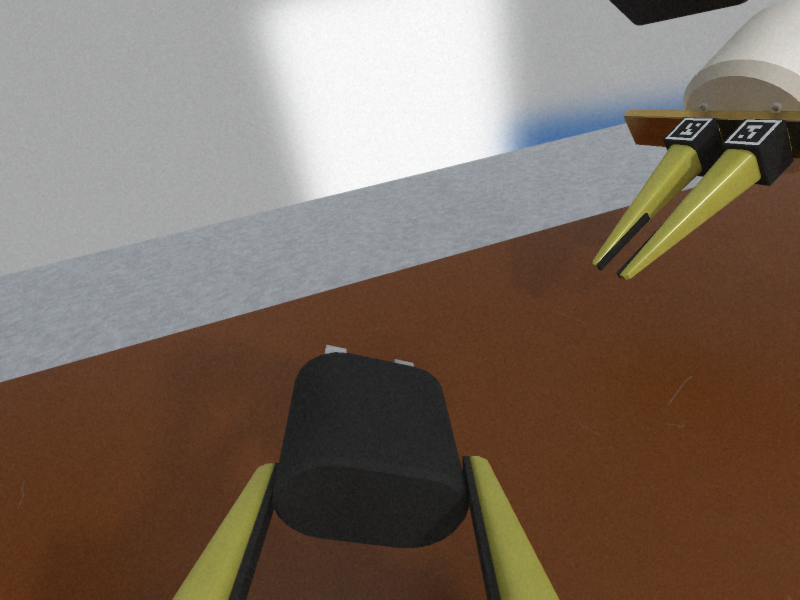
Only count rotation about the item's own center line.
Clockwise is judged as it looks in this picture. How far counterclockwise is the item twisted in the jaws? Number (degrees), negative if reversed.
-19
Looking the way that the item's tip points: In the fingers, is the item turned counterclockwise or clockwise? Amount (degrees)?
clockwise, 19 degrees
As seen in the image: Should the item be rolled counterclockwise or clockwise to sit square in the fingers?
counterclockwise
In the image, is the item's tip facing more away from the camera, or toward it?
away
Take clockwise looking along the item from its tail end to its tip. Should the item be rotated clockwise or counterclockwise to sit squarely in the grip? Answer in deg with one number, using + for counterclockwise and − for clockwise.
19
